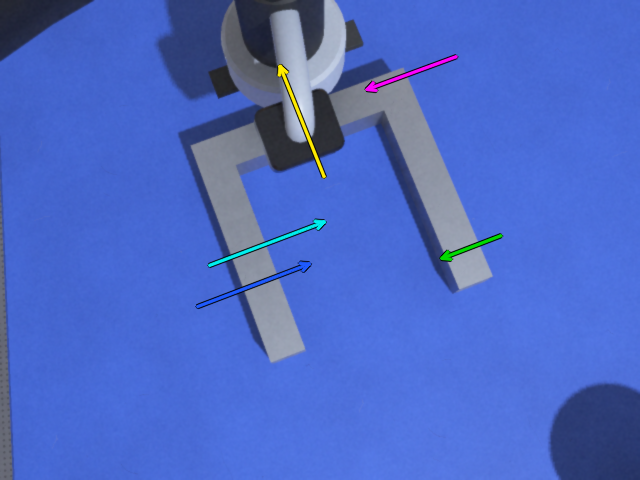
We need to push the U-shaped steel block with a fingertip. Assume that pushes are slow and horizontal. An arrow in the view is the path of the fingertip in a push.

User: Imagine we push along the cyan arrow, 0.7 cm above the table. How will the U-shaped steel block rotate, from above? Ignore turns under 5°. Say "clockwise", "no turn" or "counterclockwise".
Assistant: counterclockwise
